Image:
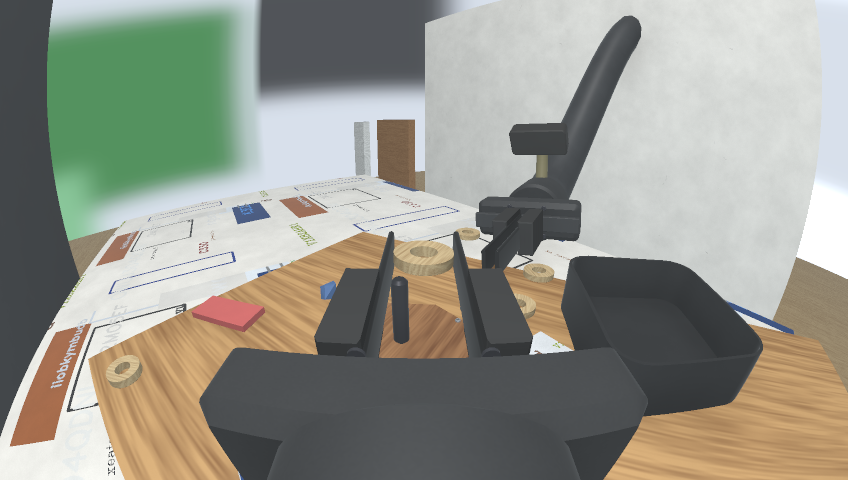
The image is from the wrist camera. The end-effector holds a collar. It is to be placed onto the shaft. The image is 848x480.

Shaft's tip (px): (399, 278)
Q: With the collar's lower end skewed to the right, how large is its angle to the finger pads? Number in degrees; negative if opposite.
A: -2
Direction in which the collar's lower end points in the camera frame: [-0.03, 0.92, 0.38]
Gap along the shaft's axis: 20 mm
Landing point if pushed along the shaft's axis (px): (423, 294)
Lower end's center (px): (423, 262)
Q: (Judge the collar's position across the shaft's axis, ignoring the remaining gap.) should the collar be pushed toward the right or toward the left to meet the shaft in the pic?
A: toward the left
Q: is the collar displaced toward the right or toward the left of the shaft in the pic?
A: toward the right
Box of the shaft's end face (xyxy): [393, 276, 404, 281]
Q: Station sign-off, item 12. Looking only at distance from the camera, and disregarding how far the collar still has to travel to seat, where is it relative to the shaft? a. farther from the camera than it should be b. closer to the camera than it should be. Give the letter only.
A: b
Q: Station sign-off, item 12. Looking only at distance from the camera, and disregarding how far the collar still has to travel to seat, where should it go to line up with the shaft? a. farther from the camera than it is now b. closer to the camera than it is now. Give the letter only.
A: a
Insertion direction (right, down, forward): [0.00, 0.93, 0.37]
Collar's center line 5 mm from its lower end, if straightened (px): (423, 253)
